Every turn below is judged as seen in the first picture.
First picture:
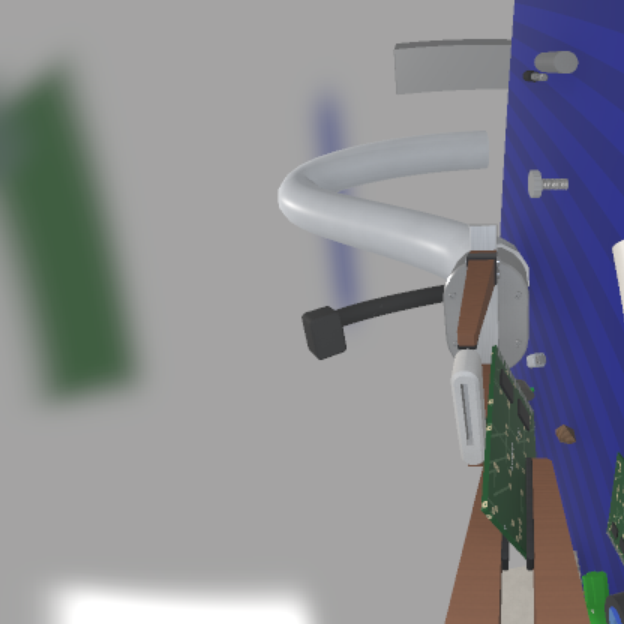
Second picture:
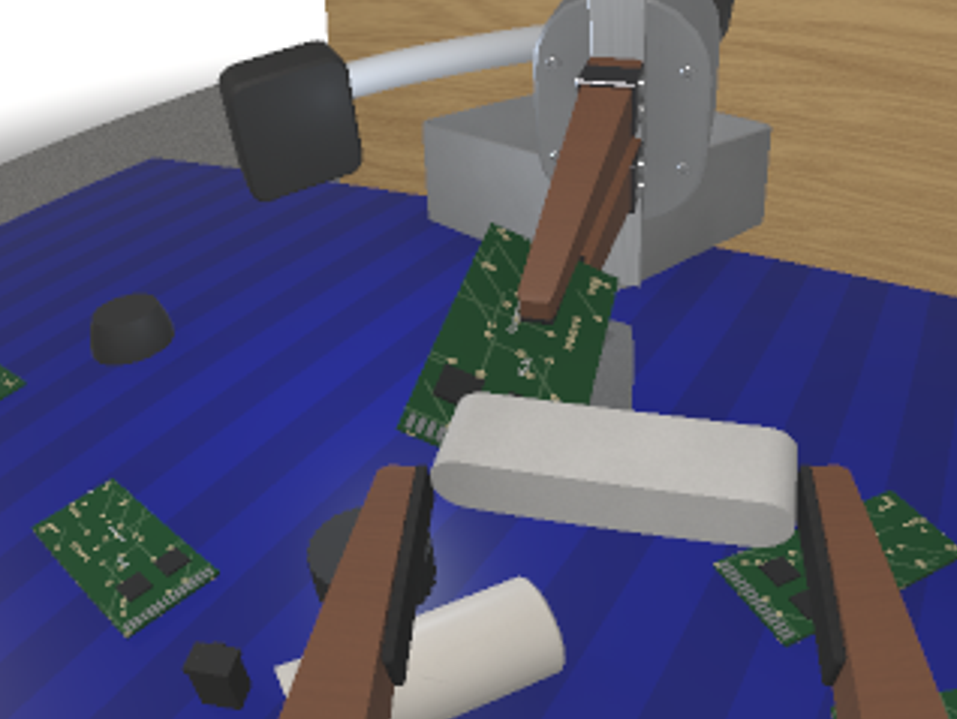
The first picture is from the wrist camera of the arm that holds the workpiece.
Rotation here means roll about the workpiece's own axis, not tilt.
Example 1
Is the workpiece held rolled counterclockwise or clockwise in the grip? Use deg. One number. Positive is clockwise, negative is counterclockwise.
-24

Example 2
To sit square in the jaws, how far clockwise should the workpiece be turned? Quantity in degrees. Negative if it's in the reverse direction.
24
